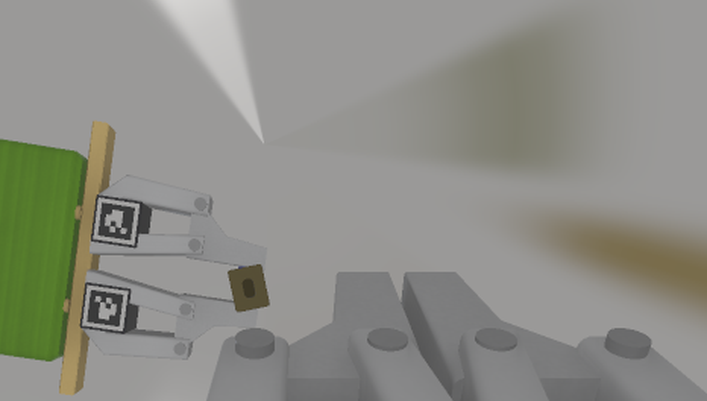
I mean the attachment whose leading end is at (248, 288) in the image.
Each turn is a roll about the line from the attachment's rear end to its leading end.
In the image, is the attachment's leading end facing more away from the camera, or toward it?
toward
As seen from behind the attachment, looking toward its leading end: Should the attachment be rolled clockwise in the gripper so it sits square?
no
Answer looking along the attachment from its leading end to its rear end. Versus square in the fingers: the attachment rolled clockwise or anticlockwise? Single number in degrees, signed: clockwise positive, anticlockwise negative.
-20
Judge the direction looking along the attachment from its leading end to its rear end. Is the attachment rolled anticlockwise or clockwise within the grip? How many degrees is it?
anticlockwise, 20 deg
